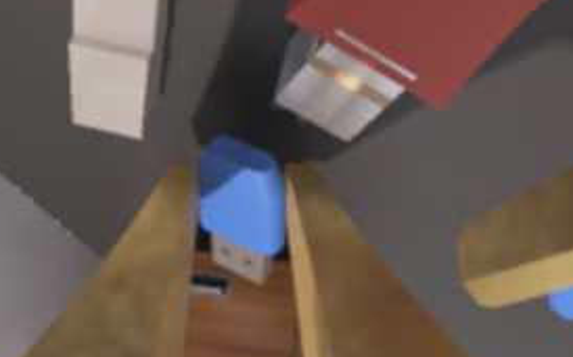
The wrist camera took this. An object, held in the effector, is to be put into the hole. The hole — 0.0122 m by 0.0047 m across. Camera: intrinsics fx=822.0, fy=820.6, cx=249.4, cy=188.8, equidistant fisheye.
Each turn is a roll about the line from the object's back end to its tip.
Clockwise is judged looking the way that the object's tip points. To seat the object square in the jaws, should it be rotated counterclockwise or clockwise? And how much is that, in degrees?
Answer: counterclockwise, 32°
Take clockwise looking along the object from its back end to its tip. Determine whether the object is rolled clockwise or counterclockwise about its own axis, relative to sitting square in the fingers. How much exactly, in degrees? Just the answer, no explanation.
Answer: clockwise, 32°
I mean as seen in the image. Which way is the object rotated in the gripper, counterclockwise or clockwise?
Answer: clockwise
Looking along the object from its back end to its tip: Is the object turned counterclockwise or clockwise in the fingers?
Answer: clockwise
